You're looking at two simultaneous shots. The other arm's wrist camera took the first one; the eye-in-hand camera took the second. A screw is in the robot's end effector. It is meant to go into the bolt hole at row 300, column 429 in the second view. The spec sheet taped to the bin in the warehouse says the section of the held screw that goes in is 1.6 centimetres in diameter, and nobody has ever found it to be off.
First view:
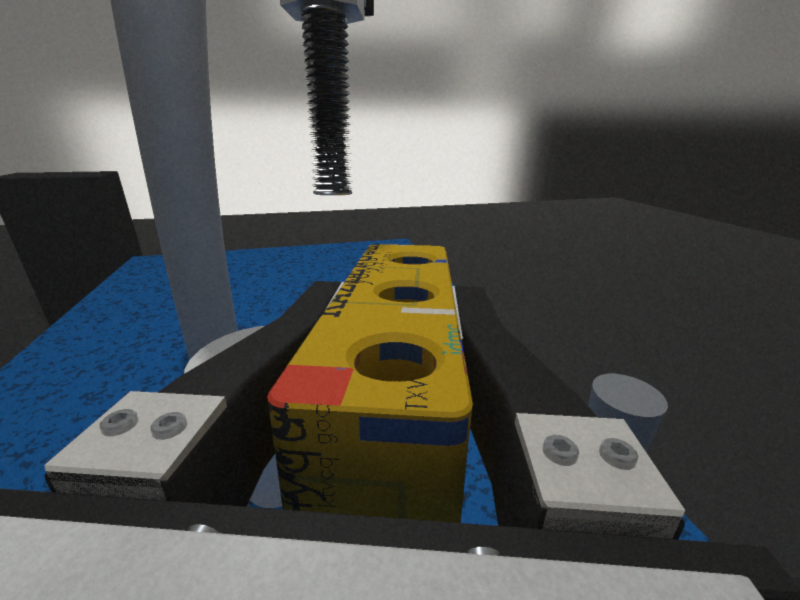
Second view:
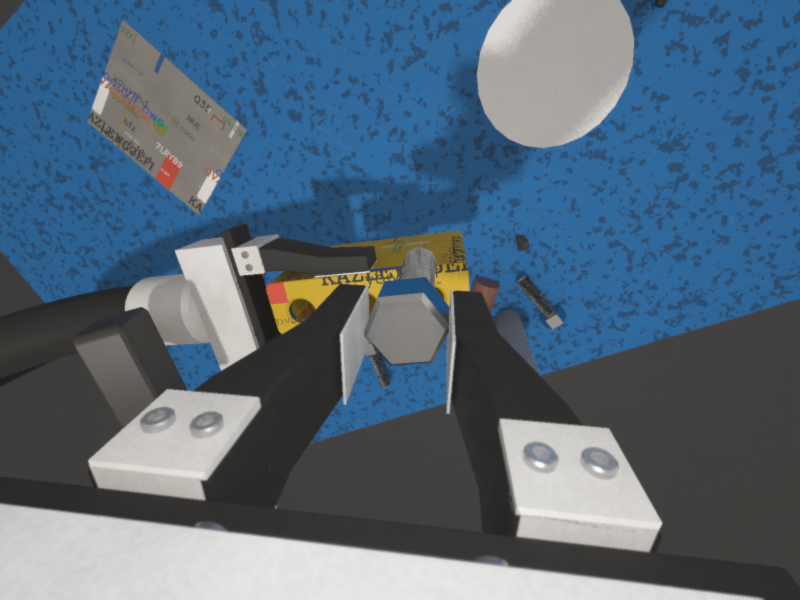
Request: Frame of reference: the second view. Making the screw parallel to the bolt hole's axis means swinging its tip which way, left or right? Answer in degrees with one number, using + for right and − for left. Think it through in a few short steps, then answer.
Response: Tip at [420, 261]
50 mm back along its center line: [411, 301]
If it were straight, that would be at [411, 301]
The difference has a component of 0.0 px left
At about 2.66 px/mm, that's 0.0 / 2.66 = 0.0 mm
Its rear end leans asin(0.0 / 50) = 0° that way
Answer: 0

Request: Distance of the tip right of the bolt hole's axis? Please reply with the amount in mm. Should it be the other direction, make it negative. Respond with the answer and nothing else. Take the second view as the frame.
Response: -8.0

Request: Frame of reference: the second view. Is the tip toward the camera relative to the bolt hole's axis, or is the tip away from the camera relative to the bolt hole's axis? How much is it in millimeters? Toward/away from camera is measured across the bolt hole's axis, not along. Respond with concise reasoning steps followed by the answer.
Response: The second view: tip at [420, 261], bolt hole at [429, 300]
The first view: tip at [332, 193], bolt hole at [412, 257]
Let g be the gap along the axis, d the offset away from the second view's camera, and s the offset to the right in the second view
s ≈ -8.0 mm
In the second view it looks -18.7 mm out along the axis: 0.4 g + 0.92 d + 0.04 s = -18.7
In the first view it looks 24.2 mm out along the axis: 0.97 g - 0.07 d + 0.24 s = 24.2
Solving: g = 24.7 mm, d = -30.7 mm
Answer: 30.7 mm toward

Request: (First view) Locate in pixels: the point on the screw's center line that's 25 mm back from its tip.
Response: [329, 123]

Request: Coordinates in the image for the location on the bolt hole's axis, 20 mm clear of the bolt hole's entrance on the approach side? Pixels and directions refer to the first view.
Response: [413, 208]

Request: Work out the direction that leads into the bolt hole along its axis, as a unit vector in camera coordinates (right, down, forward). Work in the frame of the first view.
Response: [-0.01, 0.94, 0.35]

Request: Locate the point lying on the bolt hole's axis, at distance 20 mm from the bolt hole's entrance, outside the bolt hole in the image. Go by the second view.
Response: [428, 315]

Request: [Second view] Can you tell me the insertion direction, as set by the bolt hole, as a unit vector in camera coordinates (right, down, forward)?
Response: [0.11, -0.39, 0.92]

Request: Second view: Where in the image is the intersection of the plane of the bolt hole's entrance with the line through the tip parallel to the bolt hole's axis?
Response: [422, 248]

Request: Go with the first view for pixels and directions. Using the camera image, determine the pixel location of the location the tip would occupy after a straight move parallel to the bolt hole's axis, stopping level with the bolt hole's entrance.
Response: [335, 255]
